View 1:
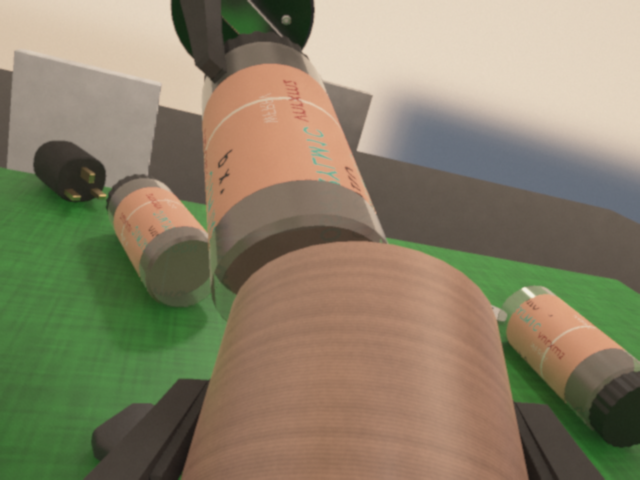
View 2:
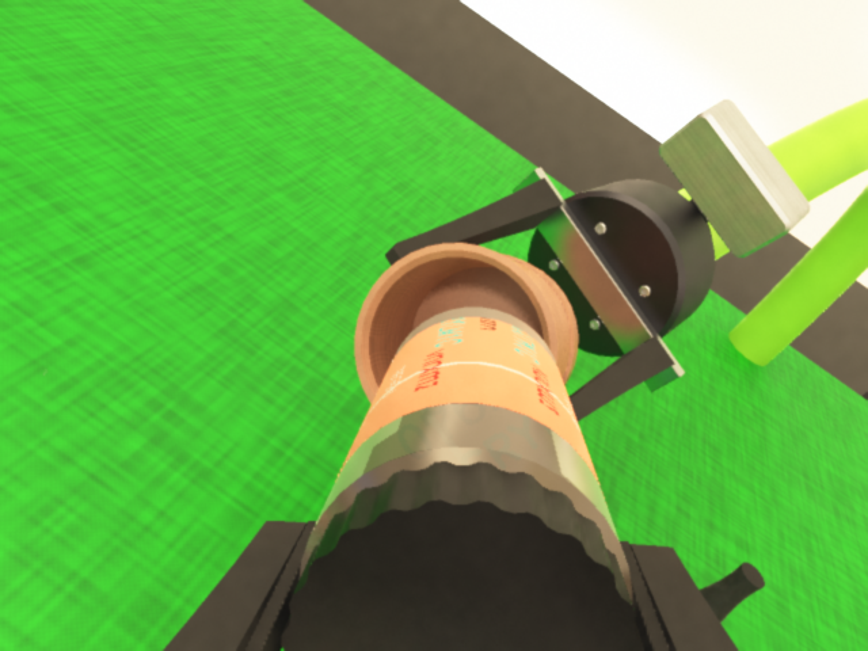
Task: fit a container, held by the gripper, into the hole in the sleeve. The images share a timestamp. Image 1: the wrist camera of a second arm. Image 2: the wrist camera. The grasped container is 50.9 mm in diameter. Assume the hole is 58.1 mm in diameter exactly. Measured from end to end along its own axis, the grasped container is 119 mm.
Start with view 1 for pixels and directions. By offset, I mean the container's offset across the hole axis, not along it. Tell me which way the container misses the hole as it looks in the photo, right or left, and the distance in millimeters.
Left, 15.6 millimeters
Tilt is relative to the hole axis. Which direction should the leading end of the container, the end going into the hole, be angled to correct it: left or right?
left
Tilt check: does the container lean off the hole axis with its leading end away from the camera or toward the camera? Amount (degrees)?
away, 1°
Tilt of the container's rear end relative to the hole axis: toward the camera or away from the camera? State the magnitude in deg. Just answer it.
toward, 1°
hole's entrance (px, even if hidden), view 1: (360, 339)
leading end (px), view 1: (306, 290)
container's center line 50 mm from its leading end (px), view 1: (281, 181)
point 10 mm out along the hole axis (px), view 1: (362, 309)
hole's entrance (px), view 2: (452, 347)
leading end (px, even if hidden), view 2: (473, 390)
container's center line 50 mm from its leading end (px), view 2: (470, 458)
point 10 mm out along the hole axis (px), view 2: (444, 348)
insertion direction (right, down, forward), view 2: [0.26, -0.01, 0.97]
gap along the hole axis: 14.4 mm
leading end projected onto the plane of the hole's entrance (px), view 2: (483, 385)
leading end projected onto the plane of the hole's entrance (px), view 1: (299, 331)
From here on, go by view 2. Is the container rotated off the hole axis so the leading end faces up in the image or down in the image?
up
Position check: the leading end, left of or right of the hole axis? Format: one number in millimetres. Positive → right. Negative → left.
10.2
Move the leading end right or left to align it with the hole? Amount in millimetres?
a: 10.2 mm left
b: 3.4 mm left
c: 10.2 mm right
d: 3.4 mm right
a
